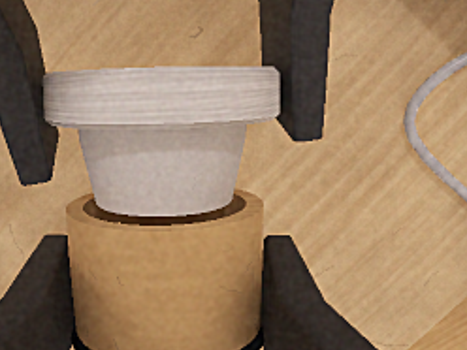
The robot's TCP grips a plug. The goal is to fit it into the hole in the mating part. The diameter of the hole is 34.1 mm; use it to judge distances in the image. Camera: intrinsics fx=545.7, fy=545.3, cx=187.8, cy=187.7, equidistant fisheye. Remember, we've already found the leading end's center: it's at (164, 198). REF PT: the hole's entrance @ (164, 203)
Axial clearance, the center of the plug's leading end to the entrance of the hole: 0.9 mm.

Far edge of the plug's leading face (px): (163, 185)
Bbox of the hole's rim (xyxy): [82, 186, 245, 225]
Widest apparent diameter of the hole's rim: 163 px
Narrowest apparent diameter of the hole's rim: 39 px
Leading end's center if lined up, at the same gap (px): (164, 198)
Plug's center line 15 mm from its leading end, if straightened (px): (162, 127)
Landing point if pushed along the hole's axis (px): (164, 203)
